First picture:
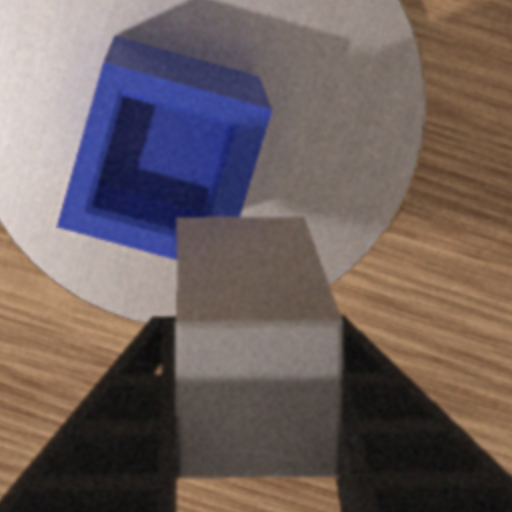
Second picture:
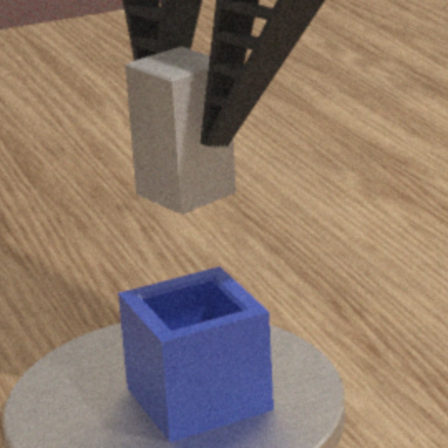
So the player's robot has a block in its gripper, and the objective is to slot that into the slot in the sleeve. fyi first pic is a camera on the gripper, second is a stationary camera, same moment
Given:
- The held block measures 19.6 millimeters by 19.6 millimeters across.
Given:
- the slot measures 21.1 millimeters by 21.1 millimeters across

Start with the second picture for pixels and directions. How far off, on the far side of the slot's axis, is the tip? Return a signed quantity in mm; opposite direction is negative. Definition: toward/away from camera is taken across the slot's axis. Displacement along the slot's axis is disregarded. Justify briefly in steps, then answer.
The second picture: tip at (186, 194), slot at (192, 302)
The first picture: tip at (240, 277), slot at (163, 168)
Let g be the gap along the axis, d the offset away from the second picture's camera, and s the offset to the right in the second picture
s ≈ 0.4 mm
In the second picture it looks 29.5 mm out along the axis: 0.88 g + 0.48 d = 29.5
In the first picture it looks 12.8 mm across the axis (right is positive): 0.82 d - 0.57 s = 12.8
Solving: g = 24.9 mm, d = 15.9 mm
=> +15.9
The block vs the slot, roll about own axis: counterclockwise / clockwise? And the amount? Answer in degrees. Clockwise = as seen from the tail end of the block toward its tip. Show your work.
Across its tip, its midline runs from (160, 205) to (211, 184)
Matched to the slot, that would run from (155, 202) to (216, 187)
So it's rolled about 16° counterclockwise
=> counterclockwise, 16°
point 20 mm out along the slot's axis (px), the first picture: (161, 204)
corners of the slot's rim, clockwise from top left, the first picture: (122, 96), (237, 129), (204, 239), (90, 208)
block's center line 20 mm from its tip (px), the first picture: (248, 334)
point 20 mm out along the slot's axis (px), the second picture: (187, 235)
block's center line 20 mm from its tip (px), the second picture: (181, 127)
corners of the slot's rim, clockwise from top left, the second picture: (141, 295), (211, 277), (244, 308), (172, 328)
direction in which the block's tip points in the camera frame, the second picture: [0.04, 0.91, 0.40]
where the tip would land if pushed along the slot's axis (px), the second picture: (191, 275)
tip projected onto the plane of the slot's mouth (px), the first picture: (232, 223)
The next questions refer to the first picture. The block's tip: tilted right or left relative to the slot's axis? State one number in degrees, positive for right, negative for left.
0
